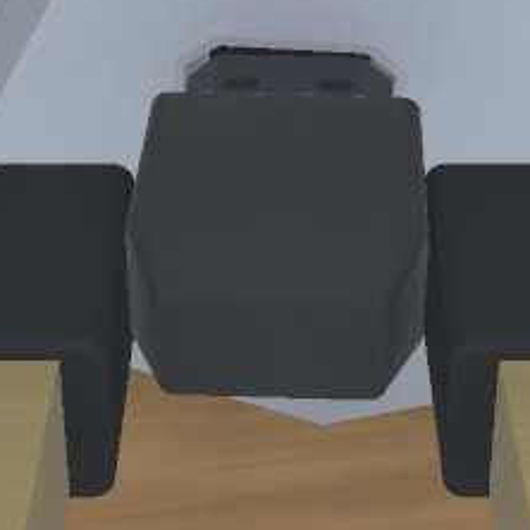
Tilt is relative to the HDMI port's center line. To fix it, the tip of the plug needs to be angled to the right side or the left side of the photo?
It needs to be angled to the left side.
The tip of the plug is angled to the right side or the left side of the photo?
It is angled to the right side.
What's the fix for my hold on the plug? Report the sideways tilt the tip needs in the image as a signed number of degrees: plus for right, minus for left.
-2°
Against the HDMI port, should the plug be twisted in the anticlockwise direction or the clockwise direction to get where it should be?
clockwise
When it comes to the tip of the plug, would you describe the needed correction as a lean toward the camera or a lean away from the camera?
Toward
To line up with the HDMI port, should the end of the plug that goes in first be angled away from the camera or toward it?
toward
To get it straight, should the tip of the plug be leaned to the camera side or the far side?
Lean it 14° to the camera side.
